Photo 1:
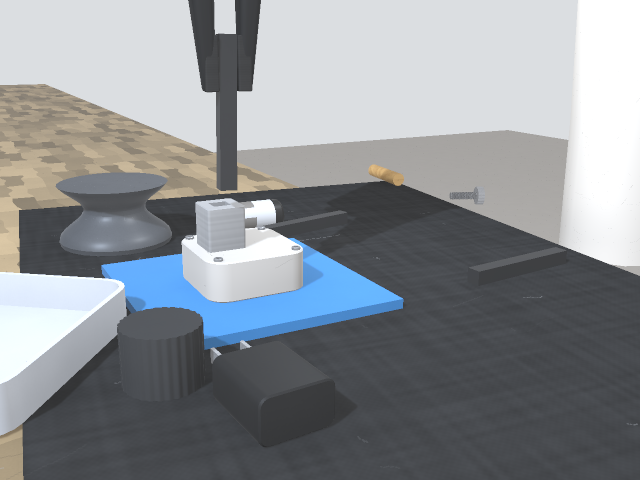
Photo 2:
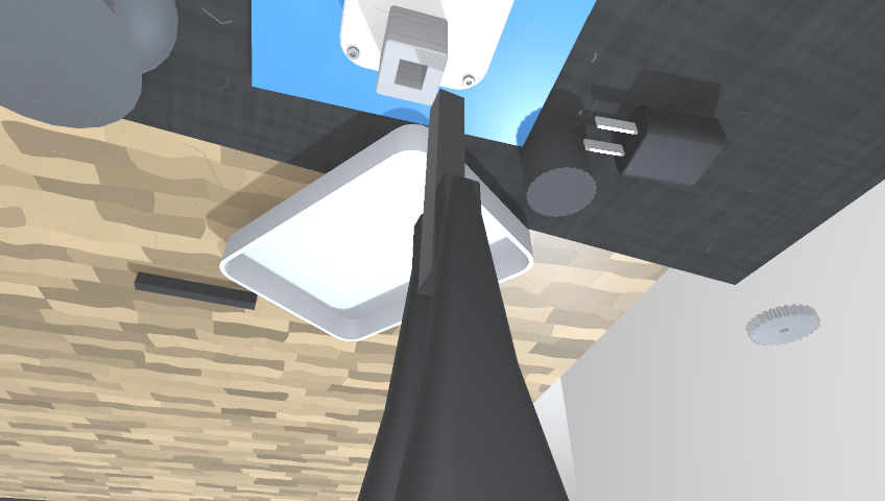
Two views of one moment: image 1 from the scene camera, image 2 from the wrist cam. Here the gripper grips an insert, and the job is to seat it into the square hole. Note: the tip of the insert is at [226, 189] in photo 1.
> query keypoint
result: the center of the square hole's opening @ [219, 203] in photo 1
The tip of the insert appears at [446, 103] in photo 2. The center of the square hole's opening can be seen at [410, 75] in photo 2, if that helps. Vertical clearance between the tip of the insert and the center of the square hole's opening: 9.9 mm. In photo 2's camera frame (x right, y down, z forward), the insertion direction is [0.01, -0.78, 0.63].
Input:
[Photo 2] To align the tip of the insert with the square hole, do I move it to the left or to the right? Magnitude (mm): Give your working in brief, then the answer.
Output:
Leading end at [446, 103], square hole at [410, 75]
Gap along the axis ≈ 9.9 mm
Pushed straight in, it lands at [446, 85]
Its miss has a component of 36.3 px to the right
Scale that way ≈ 3.07 px/mm
Offset = 36.3 / 3.07 = 11.8 mm
Final answer: 11.8 mm left

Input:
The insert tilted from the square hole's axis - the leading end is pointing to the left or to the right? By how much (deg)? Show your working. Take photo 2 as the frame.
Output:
Leading end at [446, 103]
30 mm back along its center line: [445, 164]
If it were straight, that would be at [447, 168]
The difference has a component of 2.4 px to the left
At about 3.57 px/mm, that's 2.4 / 3.57 = 0.7 mm
Its tail end leans asin(0.7 / 30) = 1° that way, so its leading end points to the right
Final answer: 1° right

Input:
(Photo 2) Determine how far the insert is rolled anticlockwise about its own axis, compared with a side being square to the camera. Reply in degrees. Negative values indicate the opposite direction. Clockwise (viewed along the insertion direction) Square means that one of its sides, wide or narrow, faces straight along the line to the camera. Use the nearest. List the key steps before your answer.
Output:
Across its leading end, its midline runs from [434, 99] to [458, 108]
Square to the camera, that would run from [433, 103] to [460, 104]
So it's rolled about 22° clockwise
Final answer: -22

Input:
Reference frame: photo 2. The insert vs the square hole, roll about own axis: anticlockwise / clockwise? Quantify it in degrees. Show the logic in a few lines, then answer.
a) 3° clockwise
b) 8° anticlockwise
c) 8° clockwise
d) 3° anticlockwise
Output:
Across its leading end, its midline runs from [434, 99] to [458, 108]
Matched to the square hole, that would run from [434, 100] to [459, 106]
So it's rolled about 8° clockwise
Final answer: c

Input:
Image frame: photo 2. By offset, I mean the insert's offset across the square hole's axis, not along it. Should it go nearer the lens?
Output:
Yes

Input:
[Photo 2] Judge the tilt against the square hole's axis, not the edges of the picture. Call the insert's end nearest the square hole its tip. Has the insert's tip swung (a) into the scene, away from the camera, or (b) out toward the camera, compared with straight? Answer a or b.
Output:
a

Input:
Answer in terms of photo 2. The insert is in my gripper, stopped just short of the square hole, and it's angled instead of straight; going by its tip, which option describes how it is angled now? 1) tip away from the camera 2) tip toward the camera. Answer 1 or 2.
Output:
1
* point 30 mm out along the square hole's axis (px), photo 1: [217, 144]
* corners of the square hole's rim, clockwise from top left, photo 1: [208, 202], [224, 201], [231, 204], [214, 206]
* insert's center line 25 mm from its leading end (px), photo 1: [226, 137]
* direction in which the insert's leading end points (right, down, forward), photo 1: [-0.02, 0.97, 0.23]
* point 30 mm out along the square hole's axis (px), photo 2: [406, 134]
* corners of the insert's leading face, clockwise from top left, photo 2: [440, 88], [464, 97], [453, 118], [429, 109]
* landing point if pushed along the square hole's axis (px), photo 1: [227, 208]
